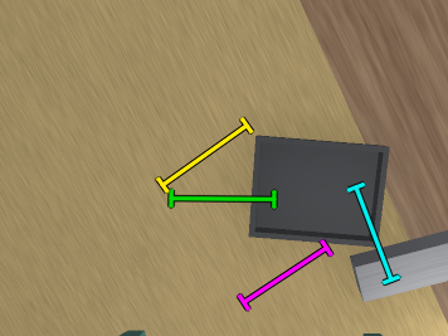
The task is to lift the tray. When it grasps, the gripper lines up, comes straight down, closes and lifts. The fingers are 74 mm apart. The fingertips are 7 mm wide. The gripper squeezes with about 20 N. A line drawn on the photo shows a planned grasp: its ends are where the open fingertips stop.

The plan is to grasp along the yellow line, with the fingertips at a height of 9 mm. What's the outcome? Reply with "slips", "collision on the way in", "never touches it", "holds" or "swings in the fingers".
never touches it
